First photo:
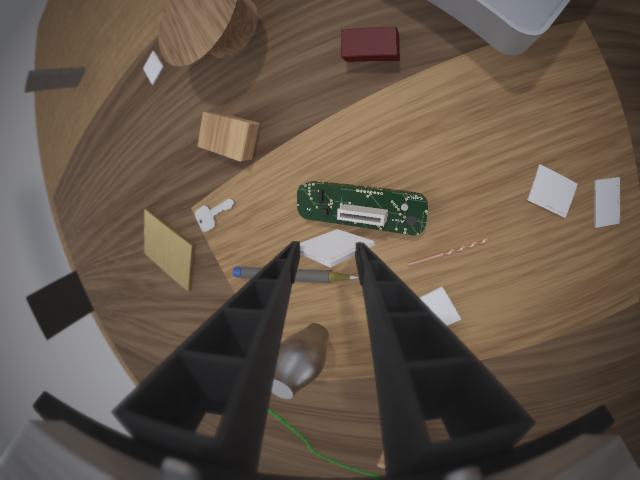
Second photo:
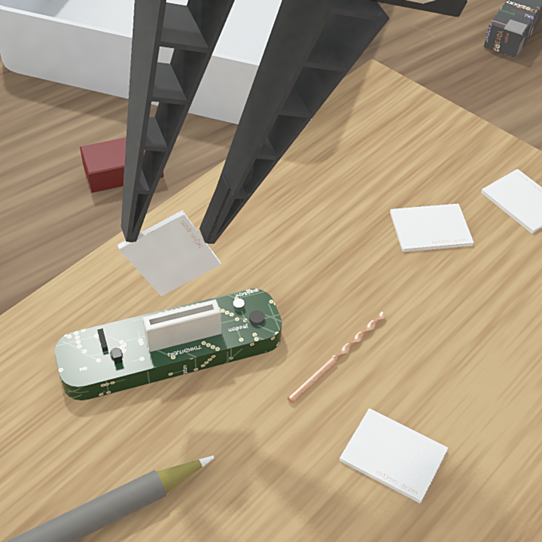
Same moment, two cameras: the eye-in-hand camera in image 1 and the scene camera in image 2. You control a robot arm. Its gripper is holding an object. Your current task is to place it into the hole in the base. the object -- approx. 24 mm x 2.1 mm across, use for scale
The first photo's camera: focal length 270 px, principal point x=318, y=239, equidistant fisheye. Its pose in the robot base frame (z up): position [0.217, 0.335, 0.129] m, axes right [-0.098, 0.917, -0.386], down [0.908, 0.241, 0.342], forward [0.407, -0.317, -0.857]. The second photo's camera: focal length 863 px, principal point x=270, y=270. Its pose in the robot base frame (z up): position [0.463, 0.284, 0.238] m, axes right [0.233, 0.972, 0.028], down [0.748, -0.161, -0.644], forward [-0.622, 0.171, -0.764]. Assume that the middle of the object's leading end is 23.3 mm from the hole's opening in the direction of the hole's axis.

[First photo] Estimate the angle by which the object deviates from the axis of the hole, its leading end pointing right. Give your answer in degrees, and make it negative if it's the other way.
+22.1

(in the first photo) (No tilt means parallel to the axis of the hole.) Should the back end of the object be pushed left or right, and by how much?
Right, 22.1°

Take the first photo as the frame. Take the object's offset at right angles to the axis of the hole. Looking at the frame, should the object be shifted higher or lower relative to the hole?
Higher

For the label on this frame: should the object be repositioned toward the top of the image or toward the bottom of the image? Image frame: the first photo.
Top
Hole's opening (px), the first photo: x=360, y=217
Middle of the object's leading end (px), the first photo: x=355, y=236
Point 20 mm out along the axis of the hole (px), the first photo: x=350, y=228
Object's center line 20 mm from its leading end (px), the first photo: x=328, y=248
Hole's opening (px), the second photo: x=181, y=314
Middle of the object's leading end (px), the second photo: x=190, y=278
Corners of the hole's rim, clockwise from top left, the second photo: x=148, y=319, x=212, y=303, x=214, y=309, x=150, y=325
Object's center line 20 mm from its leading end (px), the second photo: x=166, y=248
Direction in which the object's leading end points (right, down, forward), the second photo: [0.33, 0.50, 0.80]
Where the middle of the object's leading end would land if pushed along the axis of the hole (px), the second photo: x=193, y=318
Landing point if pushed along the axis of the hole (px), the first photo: x=365, y=223

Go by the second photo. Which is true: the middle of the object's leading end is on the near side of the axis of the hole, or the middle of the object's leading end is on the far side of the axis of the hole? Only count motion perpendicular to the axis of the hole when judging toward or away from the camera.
Near side

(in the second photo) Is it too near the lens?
Yes

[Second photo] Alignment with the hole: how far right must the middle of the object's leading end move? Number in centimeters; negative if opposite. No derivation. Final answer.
-0.41

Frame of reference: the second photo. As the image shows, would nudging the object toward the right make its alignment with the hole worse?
Yes
